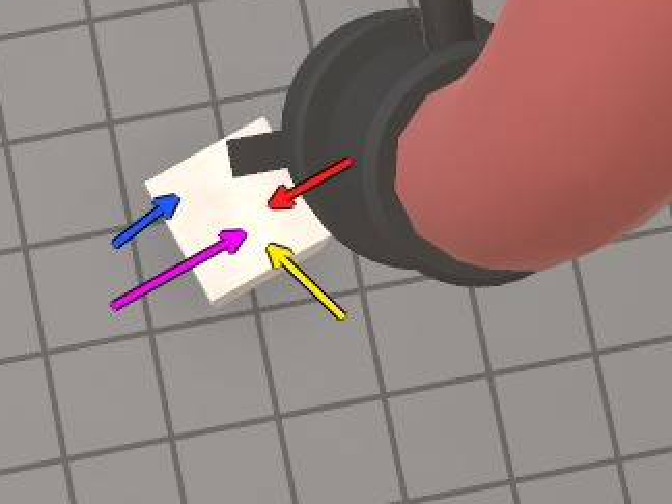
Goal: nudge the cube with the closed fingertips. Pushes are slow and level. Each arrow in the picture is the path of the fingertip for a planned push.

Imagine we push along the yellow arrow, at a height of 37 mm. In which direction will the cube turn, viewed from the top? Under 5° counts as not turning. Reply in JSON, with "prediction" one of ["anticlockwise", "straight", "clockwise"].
{"prediction": "straight"}
